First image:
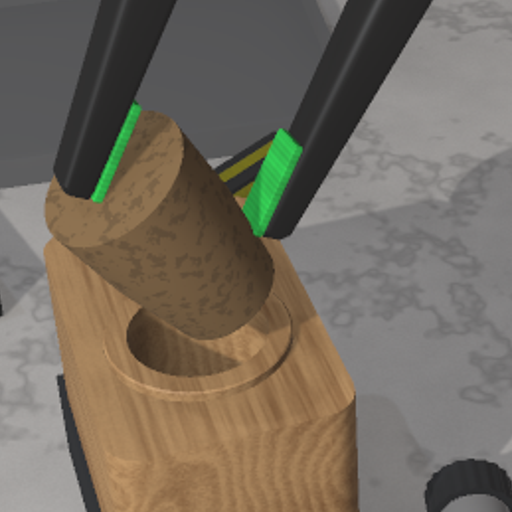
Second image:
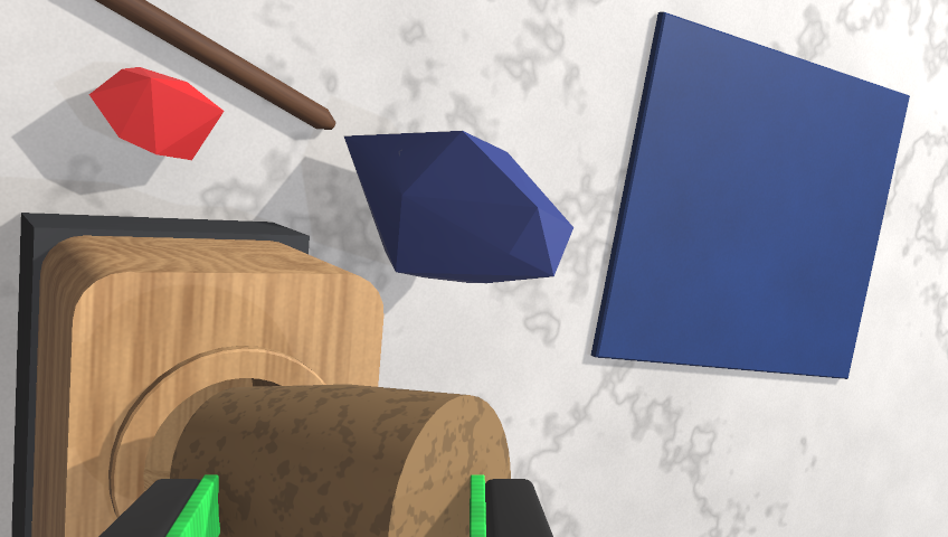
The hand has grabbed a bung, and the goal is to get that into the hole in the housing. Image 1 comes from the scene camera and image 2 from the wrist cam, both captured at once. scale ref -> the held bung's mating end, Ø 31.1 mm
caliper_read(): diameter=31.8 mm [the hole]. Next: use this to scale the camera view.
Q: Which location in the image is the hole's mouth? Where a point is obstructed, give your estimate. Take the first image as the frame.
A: (197, 330)
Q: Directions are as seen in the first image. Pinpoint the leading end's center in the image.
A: (223, 289)
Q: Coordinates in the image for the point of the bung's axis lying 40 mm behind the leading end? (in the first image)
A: (119, 183)
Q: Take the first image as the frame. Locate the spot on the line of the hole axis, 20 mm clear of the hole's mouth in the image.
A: (190, 257)
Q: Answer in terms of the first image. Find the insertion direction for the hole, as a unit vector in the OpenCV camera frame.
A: [0.05, 0.81, 0.58]
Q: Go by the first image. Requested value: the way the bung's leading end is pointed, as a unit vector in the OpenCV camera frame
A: [0.49, 0.55, 0.68]
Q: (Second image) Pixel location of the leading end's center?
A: (230, 465)
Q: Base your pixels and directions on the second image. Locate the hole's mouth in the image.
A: (237, 465)
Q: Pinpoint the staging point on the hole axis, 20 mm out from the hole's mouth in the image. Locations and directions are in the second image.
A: (273, 508)
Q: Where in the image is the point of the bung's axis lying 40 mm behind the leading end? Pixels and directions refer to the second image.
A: (442, 510)
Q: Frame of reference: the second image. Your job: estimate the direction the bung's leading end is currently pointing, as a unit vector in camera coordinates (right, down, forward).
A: [-0.87, -0.06, 0.49]
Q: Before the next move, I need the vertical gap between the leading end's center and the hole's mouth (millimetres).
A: 13.7 mm
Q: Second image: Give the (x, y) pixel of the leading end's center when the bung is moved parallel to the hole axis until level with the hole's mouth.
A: (207, 439)
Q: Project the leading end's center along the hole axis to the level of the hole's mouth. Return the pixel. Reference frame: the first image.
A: (227, 338)
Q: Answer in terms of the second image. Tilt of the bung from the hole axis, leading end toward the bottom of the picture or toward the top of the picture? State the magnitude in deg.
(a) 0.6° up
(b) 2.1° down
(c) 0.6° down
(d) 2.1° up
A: b
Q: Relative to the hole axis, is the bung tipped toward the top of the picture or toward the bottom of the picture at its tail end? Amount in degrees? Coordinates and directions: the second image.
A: up, 2.1°
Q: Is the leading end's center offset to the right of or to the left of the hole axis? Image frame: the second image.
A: left
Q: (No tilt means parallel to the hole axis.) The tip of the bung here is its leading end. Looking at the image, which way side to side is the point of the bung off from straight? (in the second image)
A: Left
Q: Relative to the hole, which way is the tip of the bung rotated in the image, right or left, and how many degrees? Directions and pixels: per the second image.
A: Left, 30.3 degrees
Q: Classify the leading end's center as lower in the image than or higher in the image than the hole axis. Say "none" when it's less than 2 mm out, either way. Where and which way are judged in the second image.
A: higher
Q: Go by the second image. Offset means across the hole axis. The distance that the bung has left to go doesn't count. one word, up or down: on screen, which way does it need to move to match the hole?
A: down
